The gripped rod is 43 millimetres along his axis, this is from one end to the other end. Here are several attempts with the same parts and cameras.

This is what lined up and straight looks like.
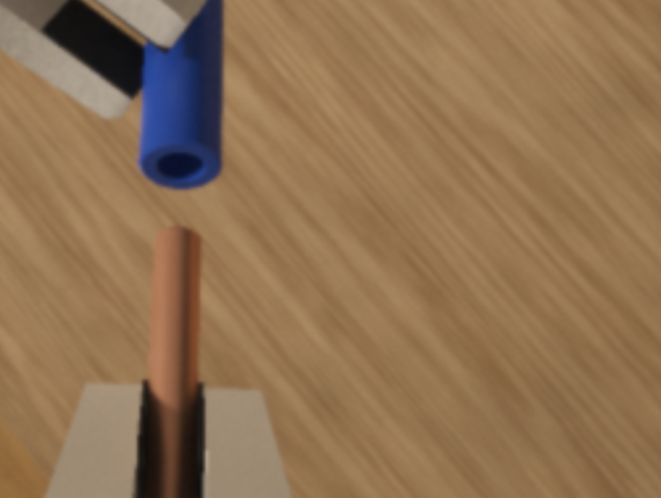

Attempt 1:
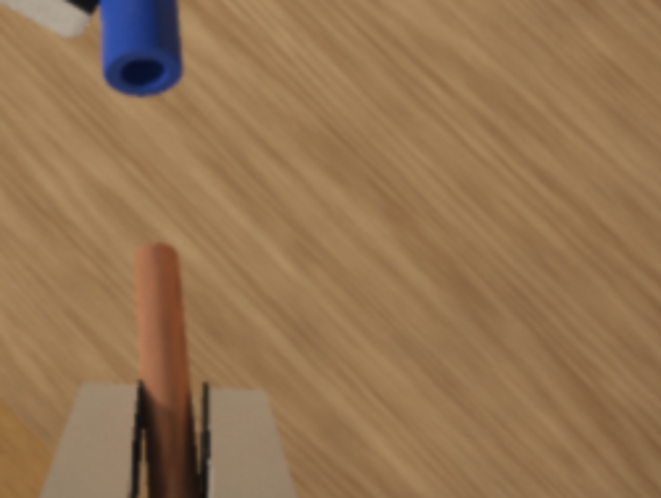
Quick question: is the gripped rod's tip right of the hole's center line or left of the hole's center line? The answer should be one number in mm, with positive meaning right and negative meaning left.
0.4

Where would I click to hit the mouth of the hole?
(143, 74)

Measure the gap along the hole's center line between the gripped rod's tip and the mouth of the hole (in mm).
22.7 mm

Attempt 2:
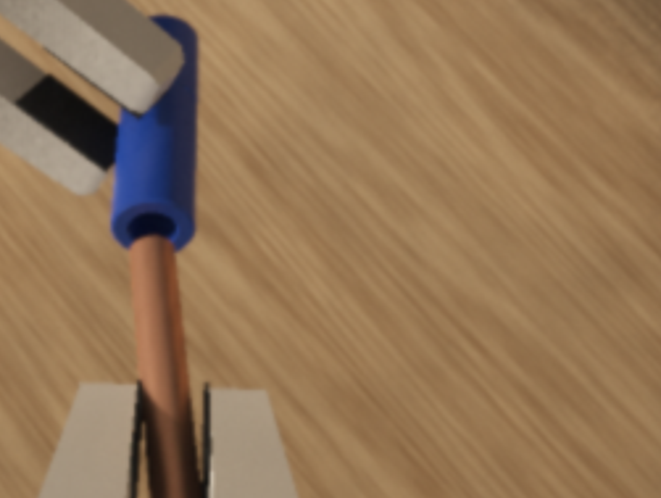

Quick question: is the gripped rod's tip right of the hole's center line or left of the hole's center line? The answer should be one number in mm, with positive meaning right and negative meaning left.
0.0

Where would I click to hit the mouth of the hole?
(152, 230)

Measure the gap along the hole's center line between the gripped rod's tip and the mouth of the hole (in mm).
1.6 mm

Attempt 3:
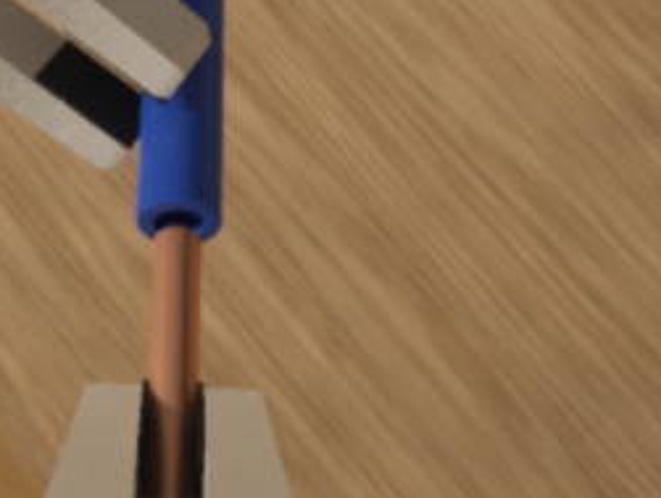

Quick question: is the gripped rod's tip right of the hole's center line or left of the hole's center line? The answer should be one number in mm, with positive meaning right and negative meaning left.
0.0

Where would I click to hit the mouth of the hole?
(178, 224)

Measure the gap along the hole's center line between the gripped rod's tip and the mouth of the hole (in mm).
0.6 mm

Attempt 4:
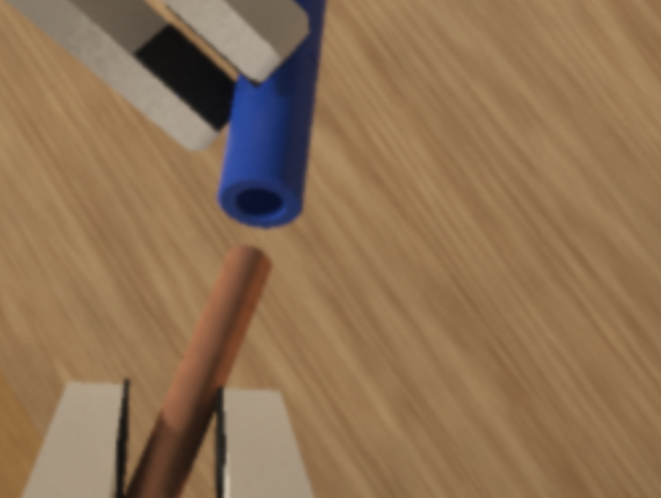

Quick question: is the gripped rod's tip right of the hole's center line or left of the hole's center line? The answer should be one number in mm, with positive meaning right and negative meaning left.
-0.1

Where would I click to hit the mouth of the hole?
(259, 204)

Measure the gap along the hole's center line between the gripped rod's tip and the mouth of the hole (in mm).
5.2 mm
